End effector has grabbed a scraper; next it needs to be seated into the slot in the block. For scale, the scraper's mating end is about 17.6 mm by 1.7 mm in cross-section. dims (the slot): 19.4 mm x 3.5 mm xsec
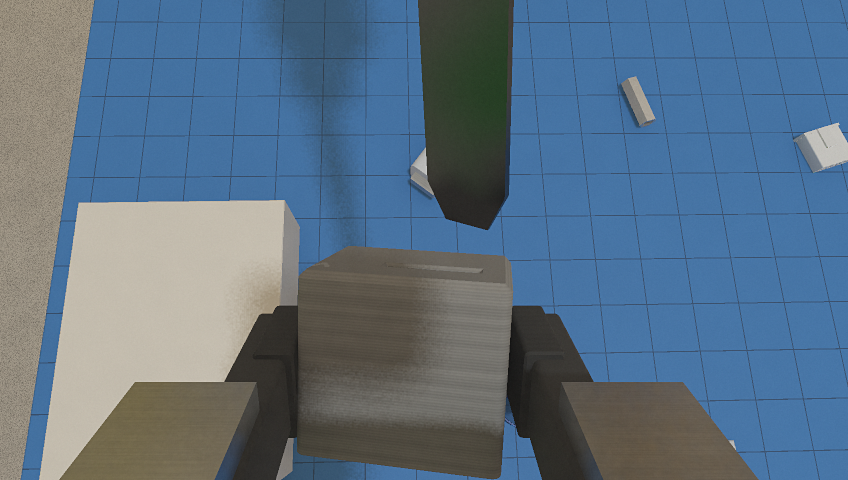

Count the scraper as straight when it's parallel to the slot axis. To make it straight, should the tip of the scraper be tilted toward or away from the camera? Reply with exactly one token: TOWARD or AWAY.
TOWARD
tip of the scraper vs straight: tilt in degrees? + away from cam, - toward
+22°
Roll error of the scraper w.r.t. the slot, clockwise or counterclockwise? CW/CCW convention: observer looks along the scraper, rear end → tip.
clockwise
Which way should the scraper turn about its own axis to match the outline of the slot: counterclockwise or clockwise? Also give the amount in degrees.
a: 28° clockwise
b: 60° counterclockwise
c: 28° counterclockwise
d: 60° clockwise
c
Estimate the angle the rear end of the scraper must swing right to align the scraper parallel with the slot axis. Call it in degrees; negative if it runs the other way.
4
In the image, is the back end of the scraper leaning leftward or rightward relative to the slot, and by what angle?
Leftward, 4°
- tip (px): [467, 223]
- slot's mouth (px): [432, 267]
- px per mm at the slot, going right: 4.8
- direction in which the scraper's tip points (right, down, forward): [0.07, 0.87, 0.49]
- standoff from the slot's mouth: 9.5 mm
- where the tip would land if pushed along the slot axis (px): [464, 269]
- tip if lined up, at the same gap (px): [434, 222]
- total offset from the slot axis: 6.7 mm
